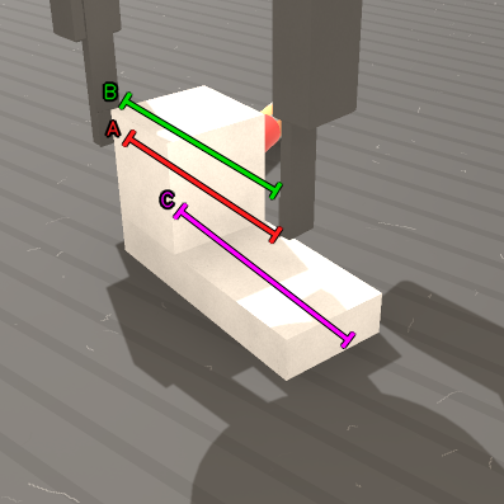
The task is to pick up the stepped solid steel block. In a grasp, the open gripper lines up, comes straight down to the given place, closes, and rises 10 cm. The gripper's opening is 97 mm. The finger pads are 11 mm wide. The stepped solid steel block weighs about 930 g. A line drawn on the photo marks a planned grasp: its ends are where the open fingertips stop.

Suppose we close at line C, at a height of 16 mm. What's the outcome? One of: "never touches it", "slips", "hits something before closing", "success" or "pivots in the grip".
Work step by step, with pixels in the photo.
Open fingertips: (180, 211) and (348, 340)
Way in: a finger hits the stepped solid steel block at (160, 112).
Answer: hits something before closing
